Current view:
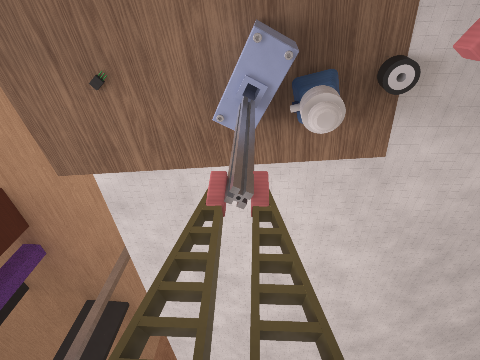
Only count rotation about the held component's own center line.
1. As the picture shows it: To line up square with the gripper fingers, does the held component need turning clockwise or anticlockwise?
anticlockwise

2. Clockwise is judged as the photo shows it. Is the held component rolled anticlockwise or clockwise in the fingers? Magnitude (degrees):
27° clockwise

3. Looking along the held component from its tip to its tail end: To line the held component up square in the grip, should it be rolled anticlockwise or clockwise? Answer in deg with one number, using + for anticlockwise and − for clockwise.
-27
